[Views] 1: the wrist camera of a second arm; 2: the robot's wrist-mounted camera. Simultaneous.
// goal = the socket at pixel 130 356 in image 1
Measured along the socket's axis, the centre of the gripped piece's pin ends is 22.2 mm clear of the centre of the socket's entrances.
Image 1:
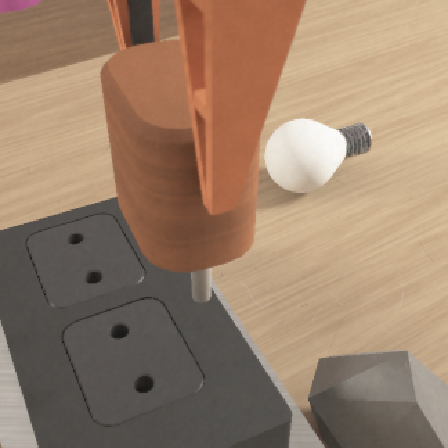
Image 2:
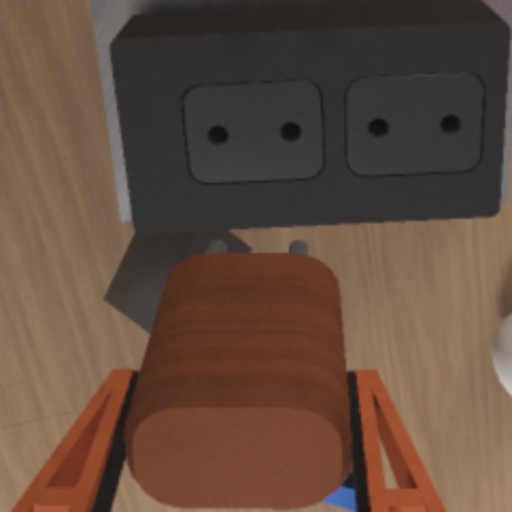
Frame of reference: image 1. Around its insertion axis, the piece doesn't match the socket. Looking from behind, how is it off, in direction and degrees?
Clockwise by 2.2°
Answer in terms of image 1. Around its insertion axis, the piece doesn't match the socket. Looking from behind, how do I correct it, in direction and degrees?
Counter-clockwise by 2.2°
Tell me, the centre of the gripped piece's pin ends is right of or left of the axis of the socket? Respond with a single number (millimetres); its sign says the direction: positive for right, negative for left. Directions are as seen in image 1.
16.5
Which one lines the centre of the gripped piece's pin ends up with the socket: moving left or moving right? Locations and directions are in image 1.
left
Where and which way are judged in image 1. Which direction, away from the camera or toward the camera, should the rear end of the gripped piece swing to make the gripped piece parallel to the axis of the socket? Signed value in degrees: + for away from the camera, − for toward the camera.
1.1
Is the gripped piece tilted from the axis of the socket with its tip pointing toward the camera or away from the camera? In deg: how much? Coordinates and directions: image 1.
away, 1.1°
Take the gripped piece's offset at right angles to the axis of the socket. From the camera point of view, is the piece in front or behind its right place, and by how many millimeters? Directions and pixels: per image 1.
Behind, 5.6 mm
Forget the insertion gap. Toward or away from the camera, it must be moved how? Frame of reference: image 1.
Toward the camera
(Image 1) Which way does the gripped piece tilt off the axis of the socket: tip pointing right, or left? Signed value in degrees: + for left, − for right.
1.2
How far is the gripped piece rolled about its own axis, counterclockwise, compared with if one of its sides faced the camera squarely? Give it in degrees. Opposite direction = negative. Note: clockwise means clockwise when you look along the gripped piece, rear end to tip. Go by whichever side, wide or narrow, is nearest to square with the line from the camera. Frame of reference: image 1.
19.1
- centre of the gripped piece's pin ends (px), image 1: [186, 270]
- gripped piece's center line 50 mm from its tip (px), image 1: [177, 79]
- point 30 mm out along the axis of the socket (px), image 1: [115, 271]
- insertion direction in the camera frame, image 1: [0.02, 0.72, 0.69]
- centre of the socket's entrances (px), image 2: [254, 133]
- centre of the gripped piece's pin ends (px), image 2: [258, 246]
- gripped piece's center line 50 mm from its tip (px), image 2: [237, 459]
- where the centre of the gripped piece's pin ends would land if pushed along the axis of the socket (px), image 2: [261, 191]
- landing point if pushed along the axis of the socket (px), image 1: [191, 330]
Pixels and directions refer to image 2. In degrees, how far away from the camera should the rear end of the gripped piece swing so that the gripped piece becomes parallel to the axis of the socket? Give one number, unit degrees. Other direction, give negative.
-1.0
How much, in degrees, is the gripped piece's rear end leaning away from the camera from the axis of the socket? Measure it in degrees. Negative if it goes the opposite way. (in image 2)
1.0
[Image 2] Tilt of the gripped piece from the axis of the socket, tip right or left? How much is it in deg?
right, 1.3°
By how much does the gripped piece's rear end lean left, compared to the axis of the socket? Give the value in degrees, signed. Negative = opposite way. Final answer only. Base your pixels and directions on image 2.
1.3
